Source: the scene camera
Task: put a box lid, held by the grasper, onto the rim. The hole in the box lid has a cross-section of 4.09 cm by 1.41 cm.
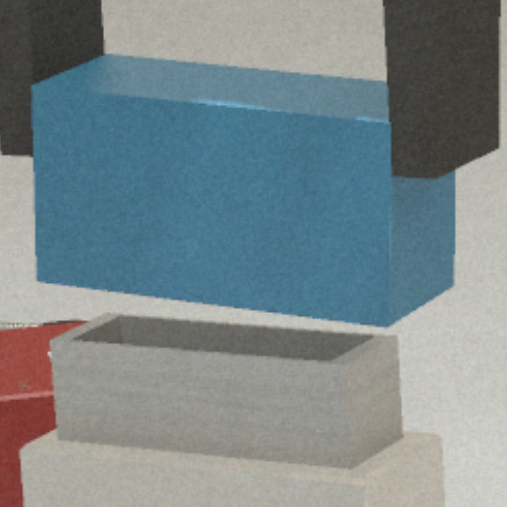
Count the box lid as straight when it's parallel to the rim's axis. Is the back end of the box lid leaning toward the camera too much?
Yes
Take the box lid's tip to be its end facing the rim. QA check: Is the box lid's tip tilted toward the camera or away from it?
The tip is tilted 2° away from the camera.
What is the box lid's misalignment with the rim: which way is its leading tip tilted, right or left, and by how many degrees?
Left, 3 degrees
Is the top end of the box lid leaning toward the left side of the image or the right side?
Right side
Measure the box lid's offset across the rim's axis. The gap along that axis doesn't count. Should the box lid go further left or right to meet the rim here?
left
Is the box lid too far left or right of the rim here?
right
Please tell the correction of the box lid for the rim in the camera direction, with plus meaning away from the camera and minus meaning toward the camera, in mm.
+5.9 mm
